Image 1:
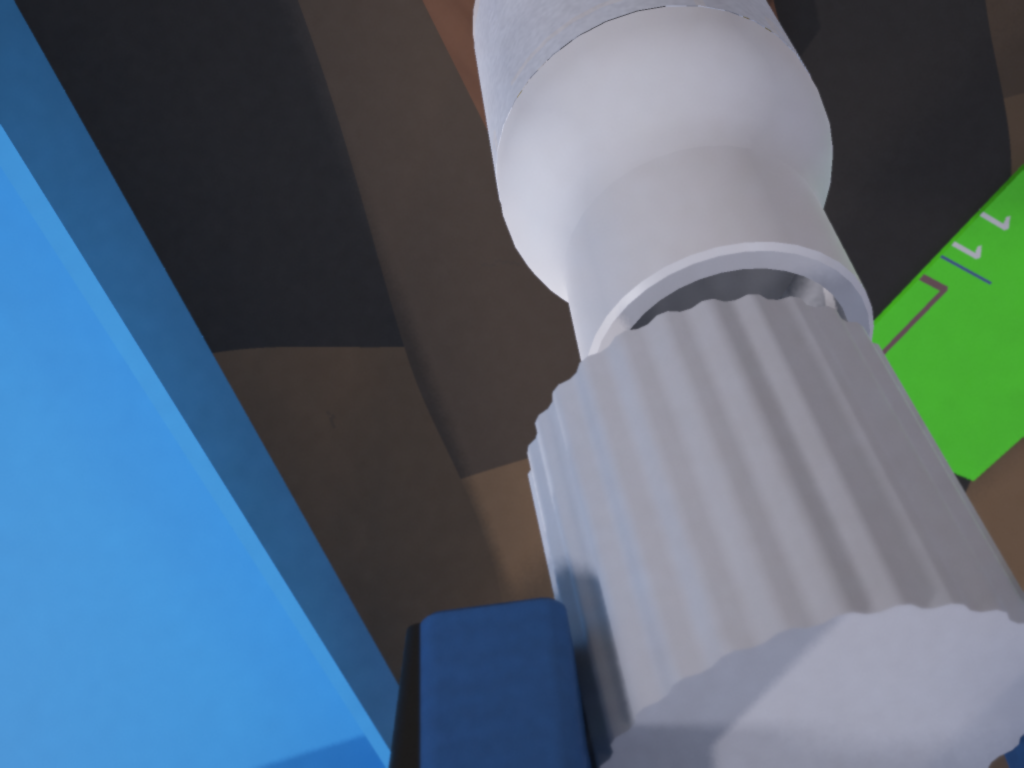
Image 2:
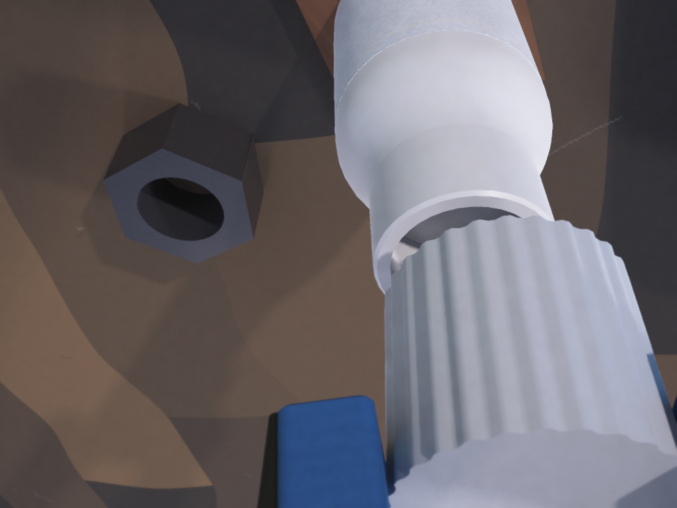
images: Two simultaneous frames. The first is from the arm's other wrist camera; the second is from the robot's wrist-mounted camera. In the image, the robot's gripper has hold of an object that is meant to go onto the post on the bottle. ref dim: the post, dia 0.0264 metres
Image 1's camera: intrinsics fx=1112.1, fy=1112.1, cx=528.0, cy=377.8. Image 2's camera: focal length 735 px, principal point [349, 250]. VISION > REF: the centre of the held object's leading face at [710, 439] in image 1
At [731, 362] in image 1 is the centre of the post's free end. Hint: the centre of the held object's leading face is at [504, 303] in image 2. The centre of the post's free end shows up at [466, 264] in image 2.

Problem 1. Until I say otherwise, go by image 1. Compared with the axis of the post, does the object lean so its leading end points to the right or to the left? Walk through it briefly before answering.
Leading end at [710, 439]
20 mm back along its center line: [787, 638]
If it were straight, that would be at [773, 640]
The difference has a component of 13.4 px to the right
At about 13.92 px/mm, that's 13.4 / 13.92 = 1.0 mm
Its tail end leans asin(1.0 / 20) = 3° that way, so its leading end points to the left
Answer: left
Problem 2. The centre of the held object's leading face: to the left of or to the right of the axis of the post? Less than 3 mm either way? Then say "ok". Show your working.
Leading end at [710, 439], post at [731, 362]
Gap along the axis ≈ 8.2 mm
Pushed straight on, it lands at [689, 373]
Its miss has a component of 42.8 px to the left
Scale that way ≈ 11.18 px/mm
Offset = 42.8 / 11.18 = 3.8 mm
Answer: left
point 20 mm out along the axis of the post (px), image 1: [793, 538]
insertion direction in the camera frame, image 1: [-0.11, -0.69, 0.71]
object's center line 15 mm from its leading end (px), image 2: [519, 400]
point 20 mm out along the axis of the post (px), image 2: [488, 382]
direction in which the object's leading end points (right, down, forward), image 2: [0.03, -0.71, 0.71]
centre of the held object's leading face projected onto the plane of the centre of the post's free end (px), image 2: [493, 259]
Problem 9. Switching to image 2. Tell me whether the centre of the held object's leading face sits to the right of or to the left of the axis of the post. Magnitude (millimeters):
right, 3.8 mm
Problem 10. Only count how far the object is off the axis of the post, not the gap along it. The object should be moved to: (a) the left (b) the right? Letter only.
a
